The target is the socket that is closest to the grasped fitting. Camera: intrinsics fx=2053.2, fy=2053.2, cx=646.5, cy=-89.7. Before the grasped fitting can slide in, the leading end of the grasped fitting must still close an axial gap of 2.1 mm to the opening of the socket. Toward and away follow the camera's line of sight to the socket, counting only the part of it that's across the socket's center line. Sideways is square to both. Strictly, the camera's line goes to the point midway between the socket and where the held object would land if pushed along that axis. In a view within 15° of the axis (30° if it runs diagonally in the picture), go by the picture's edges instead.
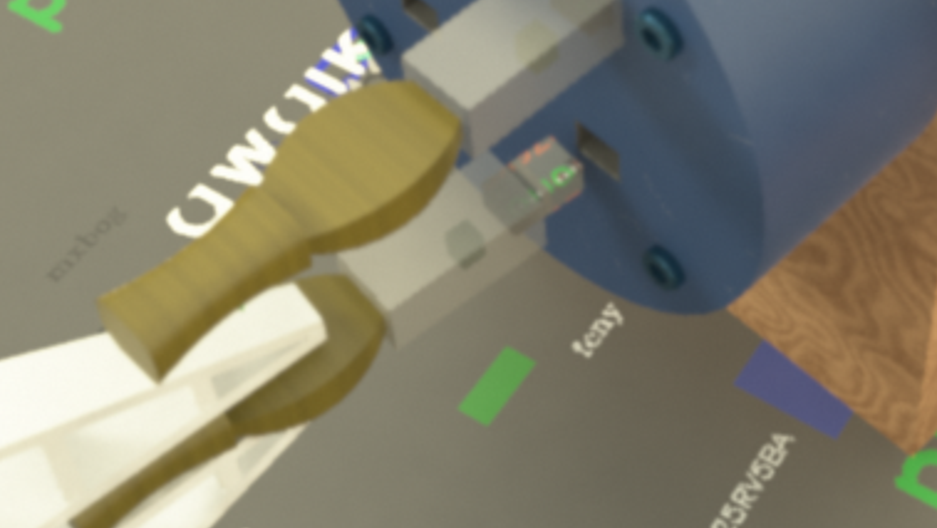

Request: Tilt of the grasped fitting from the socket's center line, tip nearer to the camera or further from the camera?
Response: Nearer

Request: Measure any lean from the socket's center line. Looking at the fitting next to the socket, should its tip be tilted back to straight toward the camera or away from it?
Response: Its tip should be tilted back away from the camera.

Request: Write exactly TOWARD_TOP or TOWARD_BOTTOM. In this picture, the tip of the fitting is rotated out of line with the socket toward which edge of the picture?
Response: TOWARD_BOTTOM

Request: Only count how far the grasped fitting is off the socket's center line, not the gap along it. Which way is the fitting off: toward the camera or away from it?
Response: Away from the camera, 4.6 mm.

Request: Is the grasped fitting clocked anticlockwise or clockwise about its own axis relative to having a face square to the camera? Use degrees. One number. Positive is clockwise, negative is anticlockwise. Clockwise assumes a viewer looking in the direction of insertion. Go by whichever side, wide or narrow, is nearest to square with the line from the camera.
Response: -32

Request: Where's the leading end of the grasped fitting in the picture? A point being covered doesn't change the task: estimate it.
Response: (567, 162)

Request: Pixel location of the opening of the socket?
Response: (597, 150)

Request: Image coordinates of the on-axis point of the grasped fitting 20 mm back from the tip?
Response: (438, 251)

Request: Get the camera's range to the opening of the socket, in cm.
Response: 25.4 cm

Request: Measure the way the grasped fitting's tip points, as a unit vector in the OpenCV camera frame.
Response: [0.76, -0.48, 0.44]

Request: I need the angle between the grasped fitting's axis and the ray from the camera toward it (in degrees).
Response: 69

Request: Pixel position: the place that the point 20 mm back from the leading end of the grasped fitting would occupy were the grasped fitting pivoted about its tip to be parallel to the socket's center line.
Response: (446, 259)

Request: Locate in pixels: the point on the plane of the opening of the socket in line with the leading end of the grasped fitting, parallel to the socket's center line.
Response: (579, 152)

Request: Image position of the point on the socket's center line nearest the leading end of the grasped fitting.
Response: (585, 161)

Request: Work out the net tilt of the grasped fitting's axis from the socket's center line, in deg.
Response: 5

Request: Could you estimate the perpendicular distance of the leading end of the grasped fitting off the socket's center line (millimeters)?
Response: 4.8
